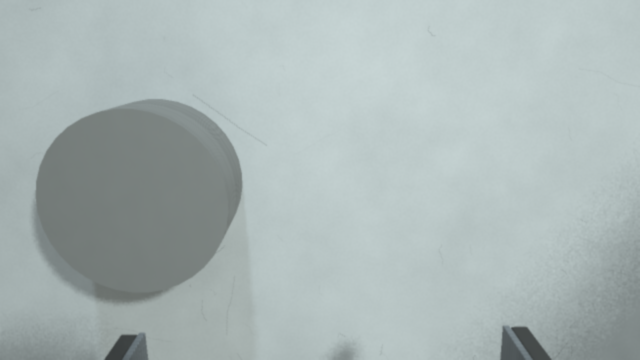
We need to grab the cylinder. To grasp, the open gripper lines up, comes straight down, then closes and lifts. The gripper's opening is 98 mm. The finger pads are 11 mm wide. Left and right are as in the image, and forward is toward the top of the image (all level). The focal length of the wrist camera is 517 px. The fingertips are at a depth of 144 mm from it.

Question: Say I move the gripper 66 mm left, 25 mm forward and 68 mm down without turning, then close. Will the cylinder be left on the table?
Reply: No

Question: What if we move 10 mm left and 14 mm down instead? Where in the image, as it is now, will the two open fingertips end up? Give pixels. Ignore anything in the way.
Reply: [128, 323] and [451, 317]
